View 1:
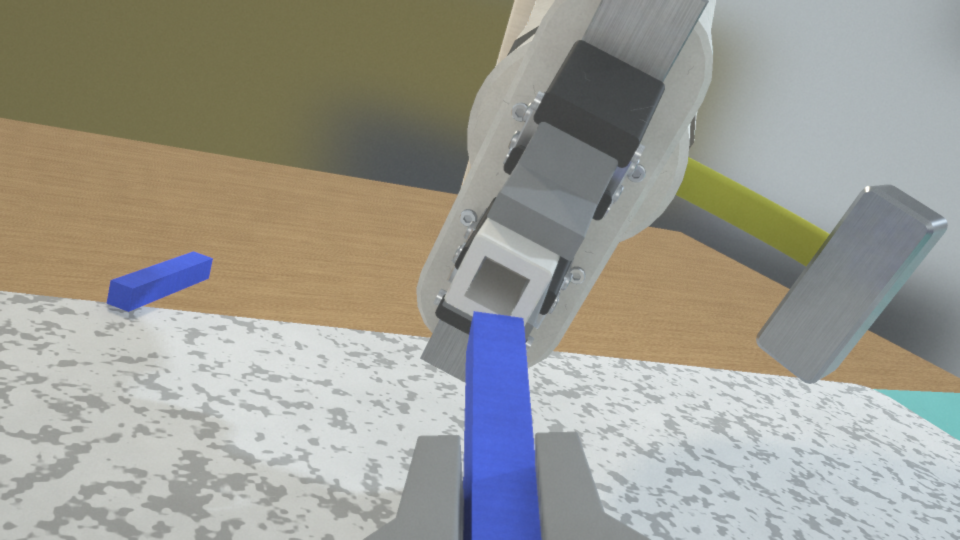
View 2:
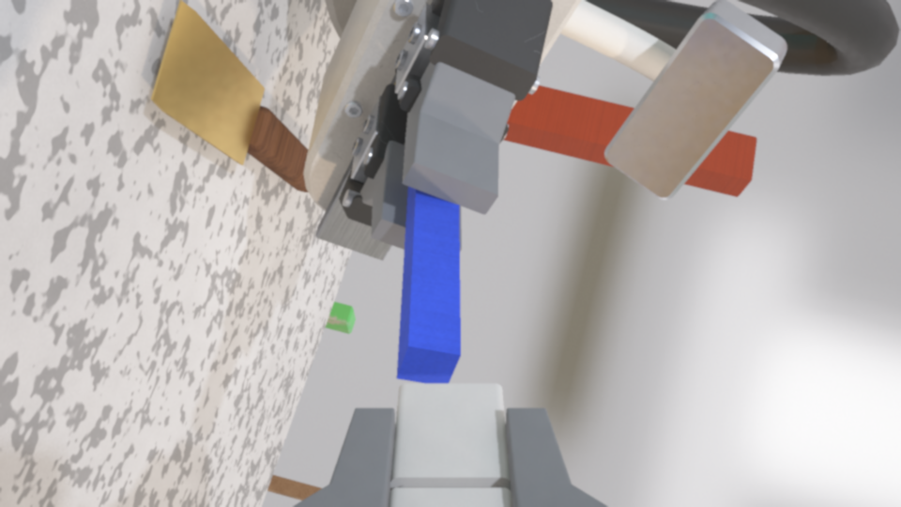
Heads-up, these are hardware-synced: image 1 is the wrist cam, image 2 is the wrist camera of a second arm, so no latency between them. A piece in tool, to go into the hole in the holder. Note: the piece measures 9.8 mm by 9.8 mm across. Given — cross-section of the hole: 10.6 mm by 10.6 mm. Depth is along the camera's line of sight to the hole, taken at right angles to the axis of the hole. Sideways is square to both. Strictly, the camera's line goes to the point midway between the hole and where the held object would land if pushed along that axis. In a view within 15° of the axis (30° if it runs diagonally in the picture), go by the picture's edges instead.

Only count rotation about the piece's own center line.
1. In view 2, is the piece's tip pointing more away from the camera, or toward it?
Toward

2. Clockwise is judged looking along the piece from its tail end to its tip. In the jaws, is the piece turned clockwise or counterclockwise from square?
Clockwise

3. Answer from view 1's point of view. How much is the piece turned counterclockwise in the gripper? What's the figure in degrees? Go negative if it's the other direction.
-11

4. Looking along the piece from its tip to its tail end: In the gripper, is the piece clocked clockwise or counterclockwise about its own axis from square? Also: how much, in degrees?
Counterclockwise, 11°
